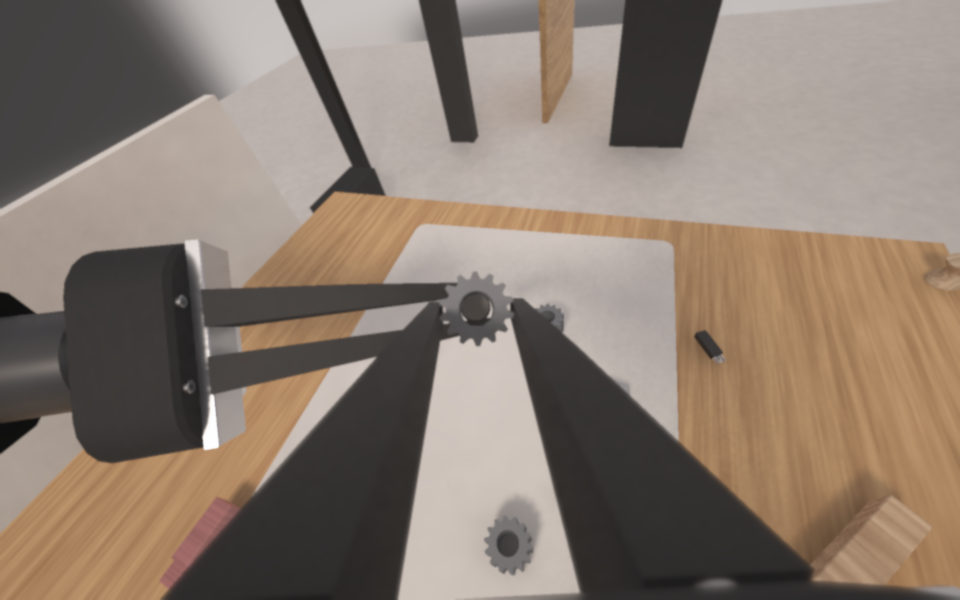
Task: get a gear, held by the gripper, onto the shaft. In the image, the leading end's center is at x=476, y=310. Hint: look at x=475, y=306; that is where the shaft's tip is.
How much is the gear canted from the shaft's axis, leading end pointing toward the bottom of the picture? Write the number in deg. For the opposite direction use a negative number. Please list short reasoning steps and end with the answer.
Leading end at x=476, y=310
10 mm back along its center line: x=476, y=309
If it were straight, that would be at x=476, y=310
The difference has a component of 0.8 px toward the top of the picture
At about 2.46 px/mm, that's 0.8 / 2.46 = 0.3 mm
Its back end leans asin(0.3 / 10) = 2° that way, so its leading end points toward the bottom of the picture
=> 2
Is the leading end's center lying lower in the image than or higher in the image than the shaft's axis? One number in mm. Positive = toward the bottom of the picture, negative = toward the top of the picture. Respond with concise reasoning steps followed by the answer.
Leading end at x=476, y=310, shaft at x=475, y=306
Gap along the axis ≈ 7.5 mm
Pushed straight on, it lands at x=476, y=310
Its miss has a component of 3.4 px toward the bottom of the picture
Scale that way ≈ 2.2 px/mm
Offset = 3.4 / 2.2 = 1.5 mm
=> 1.5
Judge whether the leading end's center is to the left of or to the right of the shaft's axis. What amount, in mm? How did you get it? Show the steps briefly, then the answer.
Leading end at x=476, y=310, shaft at x=475, y=306
Gap along the axis ≈ 7.5 mm
Pushed straight on, it lands at x=476, y=310
Its miss has a component of 1.1 px to the right
Scale that way ≈ 2.2 px/mm
Offset = 1.1 / 2.2 = 0.5 mm
=> 0.5 mm right
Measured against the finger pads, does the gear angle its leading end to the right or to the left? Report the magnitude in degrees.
0°
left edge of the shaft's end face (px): x=462, y=306
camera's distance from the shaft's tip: 16.5 cm
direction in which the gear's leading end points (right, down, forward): [-0.01, 0.06, 1.00]
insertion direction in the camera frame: [-0.01, 0.03, 1.00]
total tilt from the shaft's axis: 2°
